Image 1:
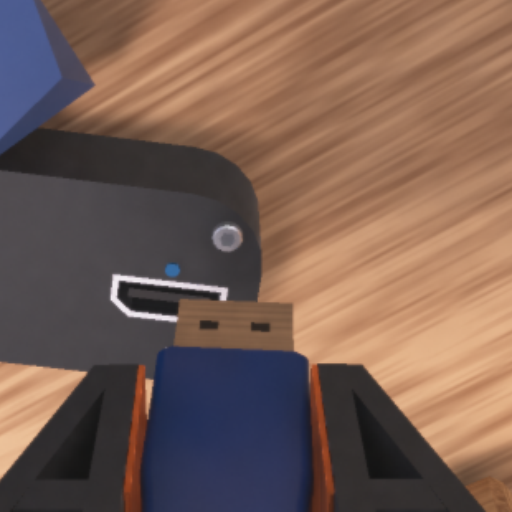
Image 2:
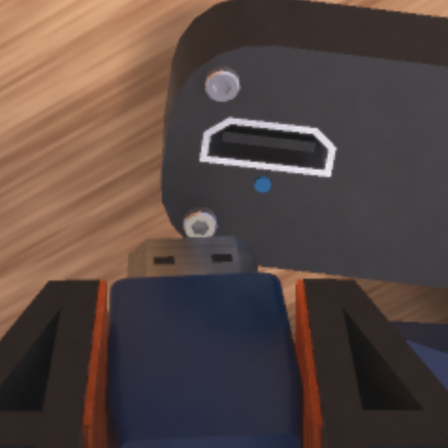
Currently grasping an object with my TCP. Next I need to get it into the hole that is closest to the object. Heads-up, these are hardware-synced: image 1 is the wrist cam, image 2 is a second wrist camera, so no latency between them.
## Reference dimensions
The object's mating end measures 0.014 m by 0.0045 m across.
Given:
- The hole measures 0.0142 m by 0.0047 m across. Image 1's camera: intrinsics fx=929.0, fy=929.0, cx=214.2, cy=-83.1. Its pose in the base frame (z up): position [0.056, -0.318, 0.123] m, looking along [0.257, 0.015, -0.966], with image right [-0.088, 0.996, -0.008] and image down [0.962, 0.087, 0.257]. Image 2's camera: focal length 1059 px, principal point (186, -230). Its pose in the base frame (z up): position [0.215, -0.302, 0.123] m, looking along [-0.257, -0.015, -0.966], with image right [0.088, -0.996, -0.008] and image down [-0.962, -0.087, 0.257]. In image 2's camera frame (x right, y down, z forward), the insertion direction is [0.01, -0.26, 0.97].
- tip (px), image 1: (236, 313)
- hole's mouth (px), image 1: (168, 300)
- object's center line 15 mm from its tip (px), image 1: (230, 417)
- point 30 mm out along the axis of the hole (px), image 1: (152, 484)
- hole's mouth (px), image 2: (269, 145)
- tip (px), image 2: (191, 254)
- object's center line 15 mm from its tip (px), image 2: (199, 347)
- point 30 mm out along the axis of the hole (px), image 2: (291, 342)
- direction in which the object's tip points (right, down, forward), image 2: [-0.05, -0.15, 0.99]
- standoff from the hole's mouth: 11 mm
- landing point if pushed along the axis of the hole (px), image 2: (191, 192)
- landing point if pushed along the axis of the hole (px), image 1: (235, 260)
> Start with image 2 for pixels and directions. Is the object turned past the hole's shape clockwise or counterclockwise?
counterclockwise
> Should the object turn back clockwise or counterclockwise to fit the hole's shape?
clockwise
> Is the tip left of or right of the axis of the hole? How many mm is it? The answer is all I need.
10 mm left
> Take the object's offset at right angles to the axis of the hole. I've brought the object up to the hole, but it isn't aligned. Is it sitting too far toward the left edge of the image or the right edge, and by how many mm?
The left edge, 10 mm
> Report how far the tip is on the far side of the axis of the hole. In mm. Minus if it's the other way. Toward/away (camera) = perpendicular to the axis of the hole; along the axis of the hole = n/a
6
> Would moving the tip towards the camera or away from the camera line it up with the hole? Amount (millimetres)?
6 mm towards
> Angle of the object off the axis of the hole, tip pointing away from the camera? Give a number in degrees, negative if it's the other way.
6
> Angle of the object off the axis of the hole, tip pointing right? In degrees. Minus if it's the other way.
-4
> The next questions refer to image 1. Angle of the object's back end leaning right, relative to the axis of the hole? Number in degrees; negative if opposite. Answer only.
-3
